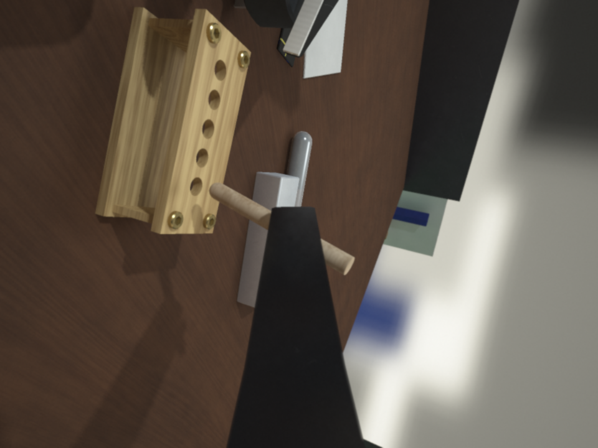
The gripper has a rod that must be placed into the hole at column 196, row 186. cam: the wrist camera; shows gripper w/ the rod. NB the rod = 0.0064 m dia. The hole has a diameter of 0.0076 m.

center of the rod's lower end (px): [211, 187]
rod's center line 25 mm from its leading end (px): [264, 217]
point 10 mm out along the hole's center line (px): [217, 191]
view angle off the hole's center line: 53°
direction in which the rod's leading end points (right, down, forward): [-0.81, -0.45, 0.36]
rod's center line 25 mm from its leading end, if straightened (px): [270, 201]
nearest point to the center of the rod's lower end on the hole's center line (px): [218, 192]
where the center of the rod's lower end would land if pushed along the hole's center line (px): [188, 182]
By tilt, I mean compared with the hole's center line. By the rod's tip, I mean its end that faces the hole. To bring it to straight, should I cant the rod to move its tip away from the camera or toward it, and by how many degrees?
Tip toward the camera, 2°
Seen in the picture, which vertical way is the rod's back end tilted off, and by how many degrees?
Down, 14°
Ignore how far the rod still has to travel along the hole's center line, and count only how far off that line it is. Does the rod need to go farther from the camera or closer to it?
Farther from the camera, by 5.1 mm.
